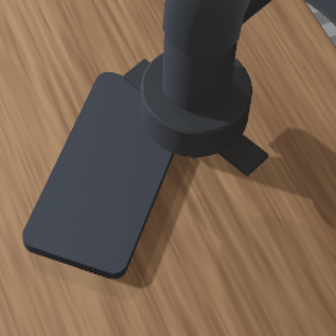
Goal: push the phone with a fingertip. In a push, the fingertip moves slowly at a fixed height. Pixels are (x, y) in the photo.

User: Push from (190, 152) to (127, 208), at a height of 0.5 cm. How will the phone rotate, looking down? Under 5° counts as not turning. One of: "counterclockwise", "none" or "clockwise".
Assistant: clockwise
